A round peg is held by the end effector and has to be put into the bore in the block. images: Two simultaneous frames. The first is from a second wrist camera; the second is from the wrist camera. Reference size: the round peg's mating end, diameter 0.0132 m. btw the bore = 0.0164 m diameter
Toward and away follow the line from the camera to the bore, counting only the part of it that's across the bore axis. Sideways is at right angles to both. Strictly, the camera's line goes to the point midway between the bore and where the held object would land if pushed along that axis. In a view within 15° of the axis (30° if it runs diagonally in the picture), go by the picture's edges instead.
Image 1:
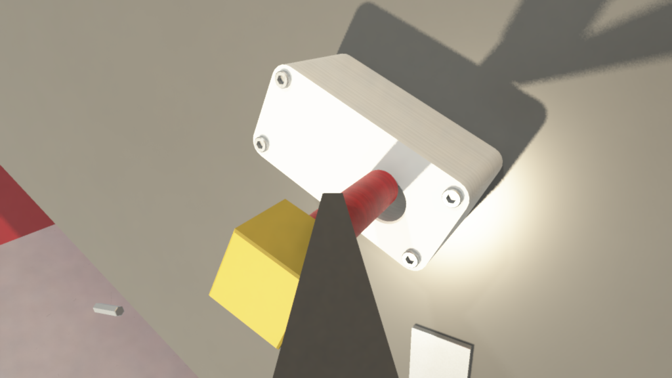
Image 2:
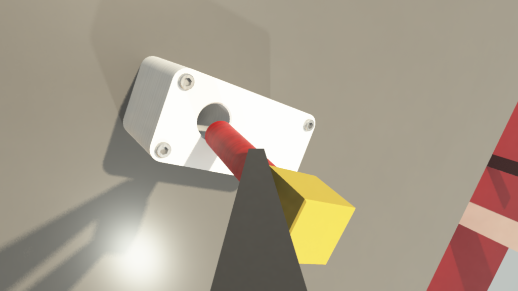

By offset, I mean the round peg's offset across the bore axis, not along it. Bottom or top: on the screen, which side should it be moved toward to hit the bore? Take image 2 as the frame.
top
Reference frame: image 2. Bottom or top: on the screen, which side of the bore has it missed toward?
bottom
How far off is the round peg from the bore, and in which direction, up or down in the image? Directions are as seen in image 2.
3.7 mm down
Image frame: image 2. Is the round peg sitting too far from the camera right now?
Yes
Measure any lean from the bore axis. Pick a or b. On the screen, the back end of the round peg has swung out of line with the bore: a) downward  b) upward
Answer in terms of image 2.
a
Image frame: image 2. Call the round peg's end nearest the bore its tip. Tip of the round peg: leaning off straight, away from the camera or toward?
Away
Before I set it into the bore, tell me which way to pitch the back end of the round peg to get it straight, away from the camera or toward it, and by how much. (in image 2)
Away from the camera by 3.4°
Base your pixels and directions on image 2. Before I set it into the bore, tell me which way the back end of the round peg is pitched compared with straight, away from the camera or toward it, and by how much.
Toward the camera by 3.4°
